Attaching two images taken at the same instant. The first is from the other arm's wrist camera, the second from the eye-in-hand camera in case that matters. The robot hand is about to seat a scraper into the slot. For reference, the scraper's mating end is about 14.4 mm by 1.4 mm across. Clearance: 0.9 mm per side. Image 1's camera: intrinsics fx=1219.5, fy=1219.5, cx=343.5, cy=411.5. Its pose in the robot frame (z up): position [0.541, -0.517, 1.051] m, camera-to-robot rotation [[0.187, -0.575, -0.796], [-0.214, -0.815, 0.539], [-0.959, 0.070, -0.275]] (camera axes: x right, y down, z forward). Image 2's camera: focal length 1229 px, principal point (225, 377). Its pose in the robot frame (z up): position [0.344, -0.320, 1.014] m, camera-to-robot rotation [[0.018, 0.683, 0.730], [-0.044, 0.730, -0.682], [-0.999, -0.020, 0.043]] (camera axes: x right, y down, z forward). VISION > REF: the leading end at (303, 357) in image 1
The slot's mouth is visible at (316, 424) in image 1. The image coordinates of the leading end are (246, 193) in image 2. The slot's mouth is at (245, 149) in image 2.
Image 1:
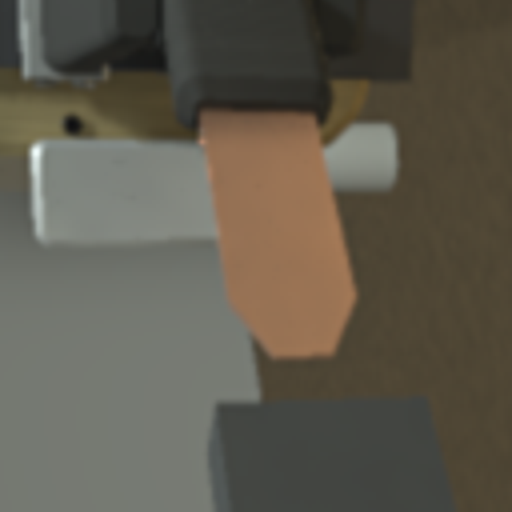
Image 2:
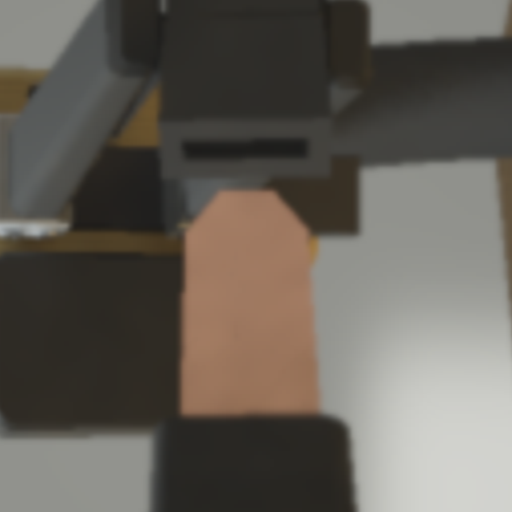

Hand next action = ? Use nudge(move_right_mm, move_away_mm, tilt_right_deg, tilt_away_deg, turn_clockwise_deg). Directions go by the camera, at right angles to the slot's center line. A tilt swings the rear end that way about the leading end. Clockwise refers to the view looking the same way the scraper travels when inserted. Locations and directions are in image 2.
nudge(0.0, 0.0, 0, 0, 0)
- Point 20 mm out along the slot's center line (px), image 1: (288, 279)
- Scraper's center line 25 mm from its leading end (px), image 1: (271, 191)
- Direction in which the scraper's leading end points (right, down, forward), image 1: [0.17, 0.82, -0.55]
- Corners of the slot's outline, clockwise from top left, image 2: (181, 140), (308, 138), (307, 158), (182, 160)
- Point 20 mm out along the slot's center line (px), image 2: (247, 253)
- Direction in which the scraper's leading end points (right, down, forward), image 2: [0.00, -0.73, 0.68]
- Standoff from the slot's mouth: 8.9 mm
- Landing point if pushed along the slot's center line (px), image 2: (245, 149)
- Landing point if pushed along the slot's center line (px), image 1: (316, 424)
